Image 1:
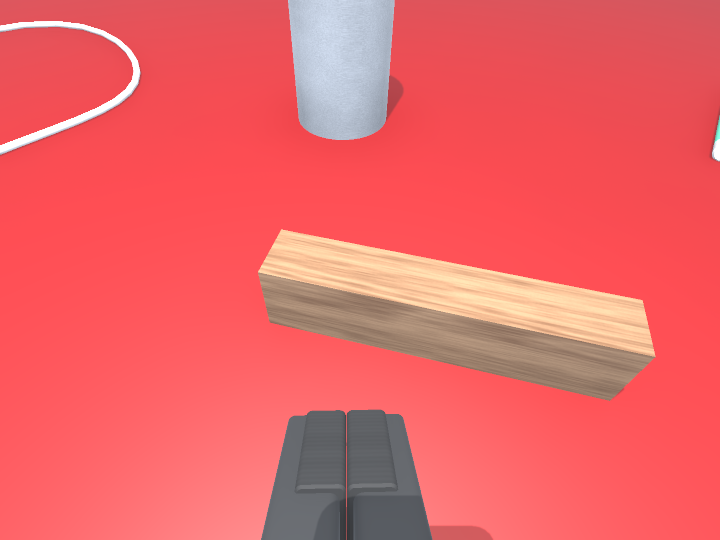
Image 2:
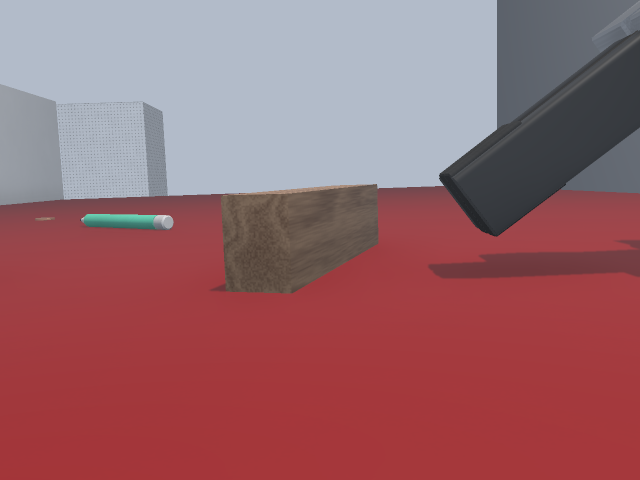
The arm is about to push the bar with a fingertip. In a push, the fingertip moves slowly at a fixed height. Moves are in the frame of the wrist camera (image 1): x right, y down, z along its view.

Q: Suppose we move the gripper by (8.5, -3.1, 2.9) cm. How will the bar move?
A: It slides, and turns counterclockwise by about 15° (seen from above).

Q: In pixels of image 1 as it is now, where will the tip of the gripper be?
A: (606, 323)

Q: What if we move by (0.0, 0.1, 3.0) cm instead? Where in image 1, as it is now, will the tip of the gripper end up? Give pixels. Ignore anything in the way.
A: (349, 418)

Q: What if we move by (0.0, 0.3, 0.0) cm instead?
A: (346, 464)

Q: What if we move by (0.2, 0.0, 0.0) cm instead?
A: (352, 454)

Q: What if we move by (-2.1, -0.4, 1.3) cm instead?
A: (275, 422)

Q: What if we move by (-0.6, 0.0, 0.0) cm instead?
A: (324, 454)
